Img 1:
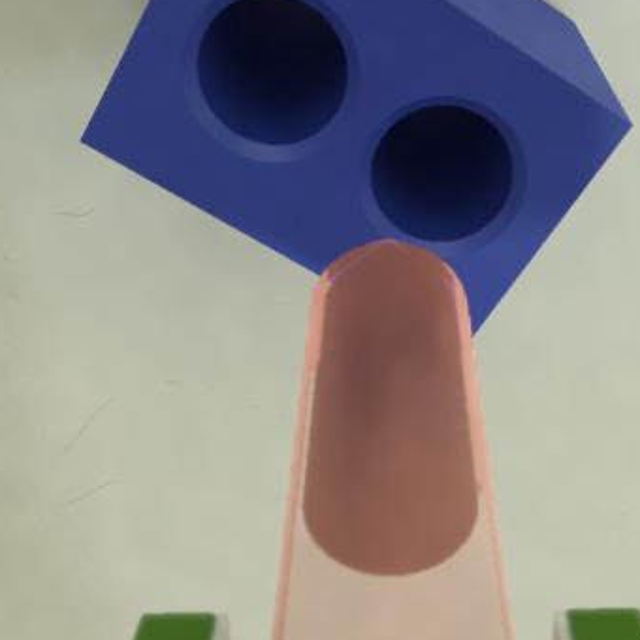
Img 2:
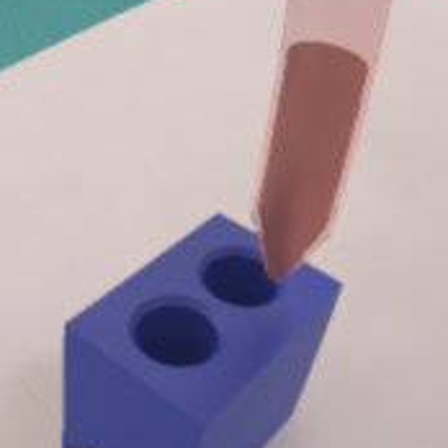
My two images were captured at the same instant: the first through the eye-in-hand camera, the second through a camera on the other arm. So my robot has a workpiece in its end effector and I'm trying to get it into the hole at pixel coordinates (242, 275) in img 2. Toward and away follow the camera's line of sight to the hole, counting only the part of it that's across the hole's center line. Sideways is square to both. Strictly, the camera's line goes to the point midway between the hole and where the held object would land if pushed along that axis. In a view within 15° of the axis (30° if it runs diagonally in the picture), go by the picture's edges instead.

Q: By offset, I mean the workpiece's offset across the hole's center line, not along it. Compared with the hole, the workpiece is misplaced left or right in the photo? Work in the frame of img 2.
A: Right
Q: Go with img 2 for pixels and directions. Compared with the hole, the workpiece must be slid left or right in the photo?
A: Left
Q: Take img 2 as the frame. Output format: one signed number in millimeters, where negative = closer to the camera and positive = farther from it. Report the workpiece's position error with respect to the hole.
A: -7.2
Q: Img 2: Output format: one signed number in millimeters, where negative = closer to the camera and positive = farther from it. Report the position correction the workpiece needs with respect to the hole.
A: 7.2
